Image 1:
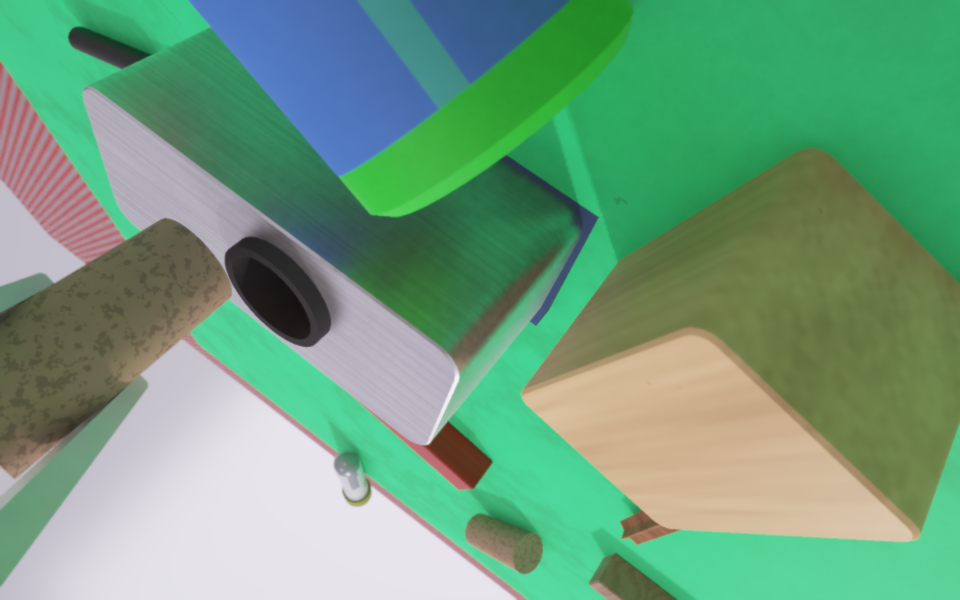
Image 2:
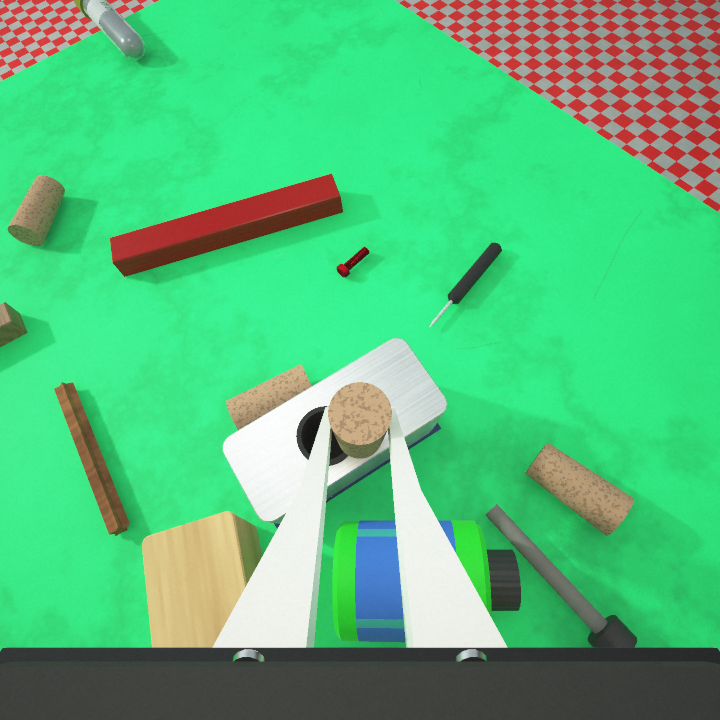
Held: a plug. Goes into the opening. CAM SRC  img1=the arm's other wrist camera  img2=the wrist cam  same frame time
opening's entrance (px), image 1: (270, 299)
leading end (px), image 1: (195, 260)
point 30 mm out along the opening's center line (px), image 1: (130, 415)
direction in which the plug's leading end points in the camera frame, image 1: [0.56, -0.61, 0.57]
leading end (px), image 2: (359, 435)
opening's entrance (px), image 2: (325, 435)
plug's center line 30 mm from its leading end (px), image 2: (359, 419)
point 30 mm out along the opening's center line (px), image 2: (320, 419)
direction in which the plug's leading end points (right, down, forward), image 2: [0.00, 0.31, 0.95]
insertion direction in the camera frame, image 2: [0.00, 0.31, 0.95]
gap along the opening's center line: 7 mm
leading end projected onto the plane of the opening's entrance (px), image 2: (359, 438)
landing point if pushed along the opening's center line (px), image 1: (225, 238)
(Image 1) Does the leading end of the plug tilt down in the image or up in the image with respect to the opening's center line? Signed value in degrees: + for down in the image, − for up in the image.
0
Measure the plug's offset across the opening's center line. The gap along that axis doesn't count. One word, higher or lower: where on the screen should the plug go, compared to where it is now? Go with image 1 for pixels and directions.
lower
